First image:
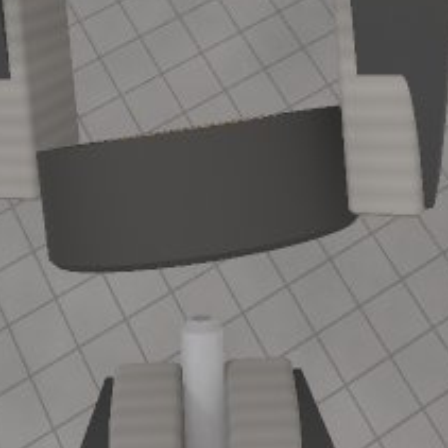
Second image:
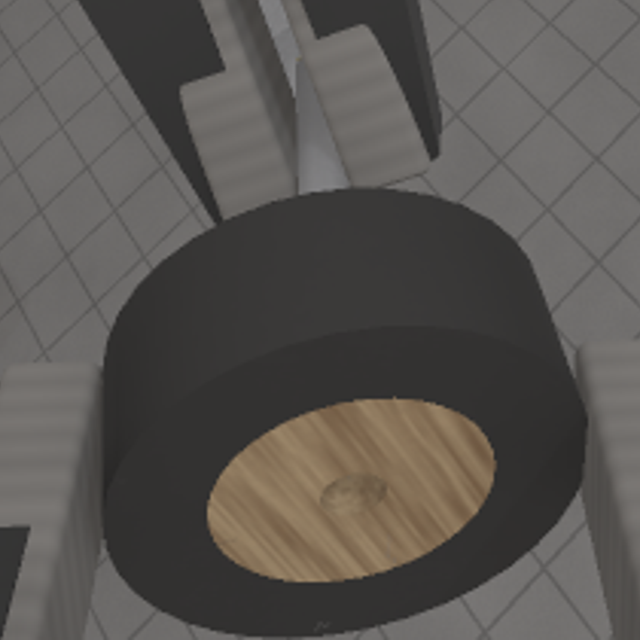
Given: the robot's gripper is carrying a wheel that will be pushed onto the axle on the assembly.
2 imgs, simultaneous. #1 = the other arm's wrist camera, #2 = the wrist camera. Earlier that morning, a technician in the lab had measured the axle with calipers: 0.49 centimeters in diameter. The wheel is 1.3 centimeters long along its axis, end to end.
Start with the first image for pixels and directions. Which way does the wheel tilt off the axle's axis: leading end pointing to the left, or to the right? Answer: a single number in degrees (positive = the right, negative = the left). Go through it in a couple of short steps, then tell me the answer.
Leading end at (206, 238)
10 mm back along its center line: (193, 155)
If it were straight, that would be at (202, 154)
The difference has a component of 8.8 px to the left
At about 8.12 px/mm, that's 8.8 / 8.12 = 1.1 mm
Its rear end leans asin(1.1 / 10) = 6° that way, so its leading end points to the right
=> 6

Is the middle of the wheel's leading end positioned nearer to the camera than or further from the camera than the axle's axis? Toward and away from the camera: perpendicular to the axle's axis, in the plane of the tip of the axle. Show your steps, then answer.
The first image: leading end at (206, 238), axle at (201, 318)
The second image: leading end at (326, 341), axle at (326, 241)
Let g be the gap along the axis, d the offset away from the first image's camera, and s the offset to the right in the first image
s ≈ 1.0 mm
In the first image it looks 9.0 mm out along the axis: 0.97 g + 0.25 d = 9.0
In the second image it looks 8.0 mm out along the axis: 0.76 g + 0.61 d + 0.22 s = 8.0
Solving: g = 8.8 mm, d = 1.8 mm
=> Further

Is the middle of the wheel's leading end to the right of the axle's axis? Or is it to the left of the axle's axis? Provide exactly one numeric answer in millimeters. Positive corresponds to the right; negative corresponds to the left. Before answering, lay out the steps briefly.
Leading end at (206, 238), axle at (201, 318)
Gap along the axis ≈ 8.8 mm
Pushed straight on, it lands at (209, 313)
Its miss has a component of 8.6 px to the right
Scale that way ≈ 8.39 px/mm
Offset = 8.6 / 8.39 = 1.0 mm
=> 1.0

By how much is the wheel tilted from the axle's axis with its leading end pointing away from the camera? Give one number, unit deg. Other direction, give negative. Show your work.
If it were straight, the wheel would be seen about 80° from end-on
It's seen about 83° from end-on
Its rear end leans 83 - 80 = 3° further from the camera, so its leading end points nearer to the camera
=> -3
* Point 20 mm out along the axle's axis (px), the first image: (193, 146)
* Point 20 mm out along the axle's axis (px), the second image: (336, 453)
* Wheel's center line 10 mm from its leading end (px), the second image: (346, 453)
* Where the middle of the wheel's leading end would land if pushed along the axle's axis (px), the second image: (323, 256)

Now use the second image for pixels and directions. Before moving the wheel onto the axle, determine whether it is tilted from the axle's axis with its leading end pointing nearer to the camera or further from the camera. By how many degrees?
0 degrees
